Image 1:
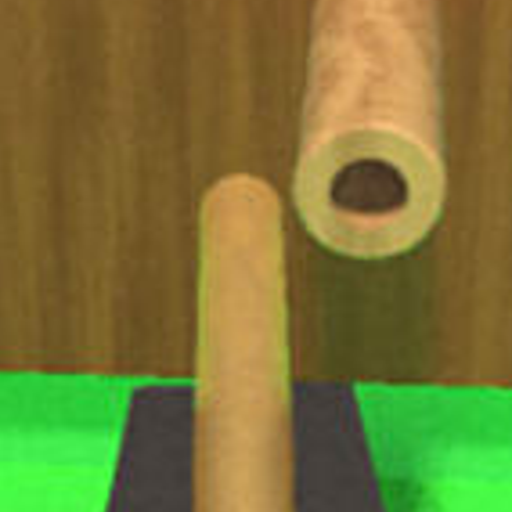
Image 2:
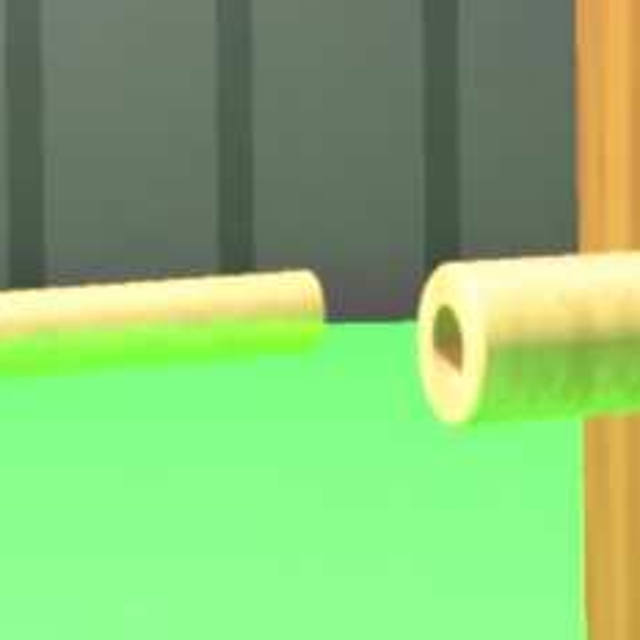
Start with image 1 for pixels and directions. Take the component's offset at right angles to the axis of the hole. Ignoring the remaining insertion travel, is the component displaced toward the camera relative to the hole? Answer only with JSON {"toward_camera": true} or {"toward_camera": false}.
{"toward_camera": true}

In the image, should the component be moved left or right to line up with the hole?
Right

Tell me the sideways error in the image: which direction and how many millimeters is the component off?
Left, 10 mm

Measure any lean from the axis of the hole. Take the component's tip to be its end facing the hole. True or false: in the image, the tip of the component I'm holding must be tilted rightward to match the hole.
True

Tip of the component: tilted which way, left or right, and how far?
4° to the left

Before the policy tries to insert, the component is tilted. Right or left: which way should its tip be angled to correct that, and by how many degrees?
Right, 4 degrees
